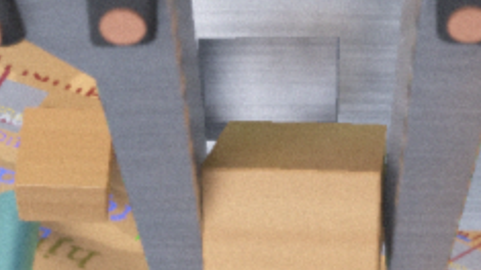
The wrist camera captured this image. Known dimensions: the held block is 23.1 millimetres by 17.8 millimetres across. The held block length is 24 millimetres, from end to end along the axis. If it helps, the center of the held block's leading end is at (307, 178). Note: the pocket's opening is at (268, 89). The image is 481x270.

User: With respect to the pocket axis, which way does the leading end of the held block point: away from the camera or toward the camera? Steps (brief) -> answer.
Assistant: If it were straight, the held block would be seen about 20° from end-on
It's seen about 19° from end-on
Its rear end leans 20 - 19 = 1° toward the camera, so its leading end points away from the camera
=> Away
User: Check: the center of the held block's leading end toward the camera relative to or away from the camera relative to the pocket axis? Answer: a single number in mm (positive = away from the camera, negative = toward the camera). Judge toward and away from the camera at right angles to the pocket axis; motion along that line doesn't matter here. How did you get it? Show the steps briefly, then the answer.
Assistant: Leading end at (307, 178), pocket at (268, 89)
Gap along the axis ≈ 33.0 mm
Pushed straight in, it lands at (306, 115)
Its miss has a component of 25.4 px away from the camera
Scale that way ≈ 5.38 px/mm
Offset = 25.4 / 5.38 = 4.7 mm
=> 4.7
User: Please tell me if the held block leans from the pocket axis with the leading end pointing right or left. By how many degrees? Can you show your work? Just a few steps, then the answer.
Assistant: Leading end at (307, 178)
20 mm back along its center line: (292, 224)
If it were straight, that would be at (309, 229)
The difference has a component of 16.2 px left
At about 7.54 px/mm, that's 16.2 / 7.54 = 2.1 mm
Its rear end leans asin(2.1 / 20) = 6° that way, so its leading end points right
=> Right, 6°
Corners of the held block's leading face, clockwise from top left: (229, 120), (387, 124), (383, 236), (232, 231)
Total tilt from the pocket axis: 6°
